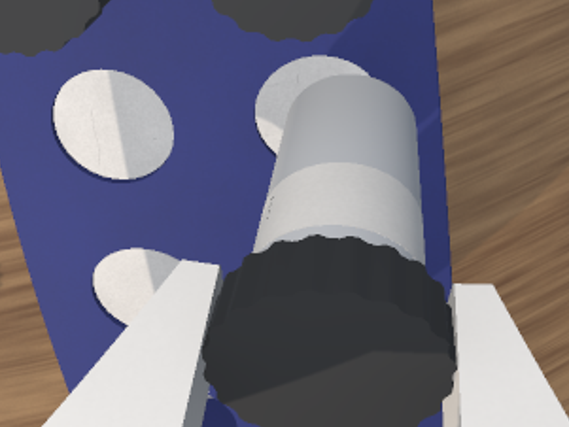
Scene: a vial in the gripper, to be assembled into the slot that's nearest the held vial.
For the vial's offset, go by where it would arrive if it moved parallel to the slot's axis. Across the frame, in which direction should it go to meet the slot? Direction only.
left

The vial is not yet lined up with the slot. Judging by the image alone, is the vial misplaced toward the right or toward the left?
Toward the right

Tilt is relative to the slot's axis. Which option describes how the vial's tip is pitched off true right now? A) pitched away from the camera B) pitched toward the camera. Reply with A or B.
B

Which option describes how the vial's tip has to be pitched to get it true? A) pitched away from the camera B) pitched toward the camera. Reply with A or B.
A

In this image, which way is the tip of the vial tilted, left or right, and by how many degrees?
Right, 6 degrees

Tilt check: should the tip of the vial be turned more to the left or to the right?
left

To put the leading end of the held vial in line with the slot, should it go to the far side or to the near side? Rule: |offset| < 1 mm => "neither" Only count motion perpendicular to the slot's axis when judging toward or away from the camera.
neither
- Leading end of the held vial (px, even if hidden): [351, 128]
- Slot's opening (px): [320, 116]
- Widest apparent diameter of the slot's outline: 132 px
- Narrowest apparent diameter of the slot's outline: 116 px
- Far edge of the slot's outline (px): [325, 173]
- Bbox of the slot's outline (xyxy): [254, 55, 386, 173]
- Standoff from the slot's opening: 7.6 mm
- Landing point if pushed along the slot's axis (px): [349, 113]
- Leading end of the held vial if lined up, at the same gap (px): [320, 131]
